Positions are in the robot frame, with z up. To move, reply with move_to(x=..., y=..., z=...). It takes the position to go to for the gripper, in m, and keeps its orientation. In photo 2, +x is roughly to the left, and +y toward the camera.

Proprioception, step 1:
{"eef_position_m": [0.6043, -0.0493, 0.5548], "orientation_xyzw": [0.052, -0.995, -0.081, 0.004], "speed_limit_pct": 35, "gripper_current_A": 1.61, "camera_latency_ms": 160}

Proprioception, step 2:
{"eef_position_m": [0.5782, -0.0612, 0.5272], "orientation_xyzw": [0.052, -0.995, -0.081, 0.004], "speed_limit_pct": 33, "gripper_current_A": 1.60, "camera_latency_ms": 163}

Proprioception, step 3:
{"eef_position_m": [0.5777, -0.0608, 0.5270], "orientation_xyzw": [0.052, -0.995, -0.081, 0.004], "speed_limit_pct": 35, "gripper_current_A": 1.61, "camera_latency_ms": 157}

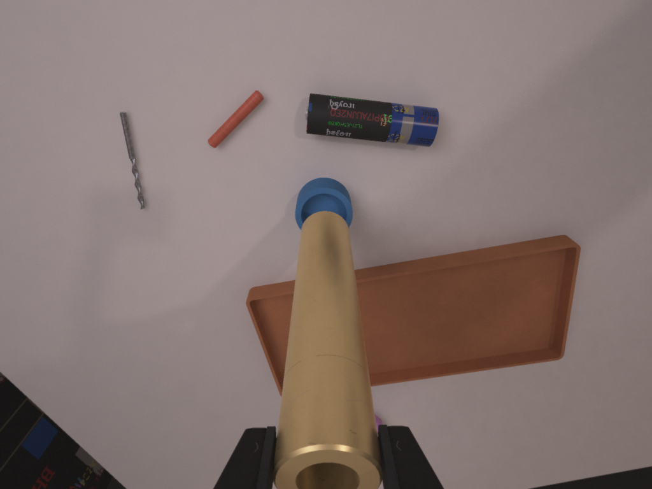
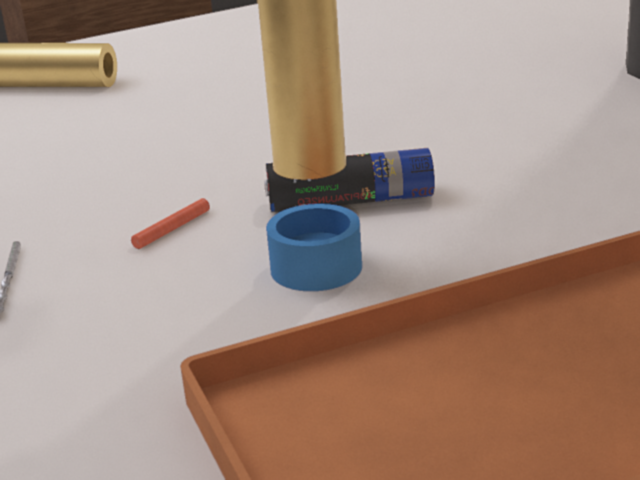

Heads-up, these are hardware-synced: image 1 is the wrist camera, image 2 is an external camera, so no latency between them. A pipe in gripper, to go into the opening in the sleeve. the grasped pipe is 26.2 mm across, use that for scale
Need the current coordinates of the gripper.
[0.5777, -0.0608, 0.5270]
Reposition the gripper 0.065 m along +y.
move_to(x=0.5777, y=0.0042, z=0.5270)
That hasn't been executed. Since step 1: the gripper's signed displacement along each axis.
[-0.0266, -0.0115, -0.0278]
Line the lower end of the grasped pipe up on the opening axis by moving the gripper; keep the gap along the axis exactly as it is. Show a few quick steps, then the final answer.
Now at [0.5777, -0.0608, 0.5270]
Move by [0.0005, -0.0001, 0.0000]
x: 0.5777 + 0.0005 = 0.5782
y: -0.0608 - 0.0001 = -0.0609
z: 0.5270 + 0.0000 = 0.5270
Answer: move_to(x=0.5782, y=-0.0609, z=0.5270)
